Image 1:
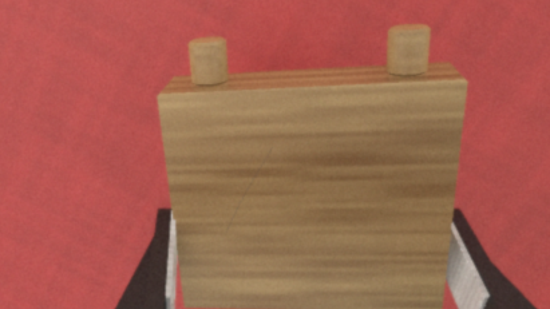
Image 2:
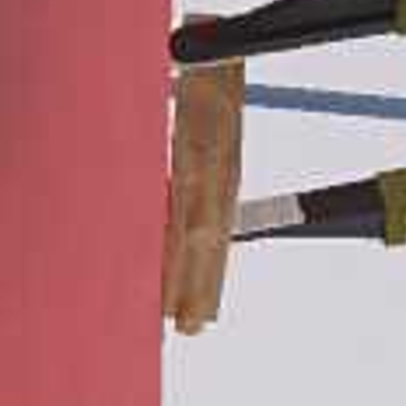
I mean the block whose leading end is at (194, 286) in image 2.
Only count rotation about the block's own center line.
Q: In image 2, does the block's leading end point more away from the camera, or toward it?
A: toward
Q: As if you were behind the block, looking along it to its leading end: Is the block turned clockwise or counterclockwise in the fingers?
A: counterclockwise
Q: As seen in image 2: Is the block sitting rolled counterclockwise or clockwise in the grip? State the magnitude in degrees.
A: 9° clockwise
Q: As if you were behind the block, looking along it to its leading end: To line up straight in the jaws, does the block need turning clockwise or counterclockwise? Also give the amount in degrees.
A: 9° clockwise
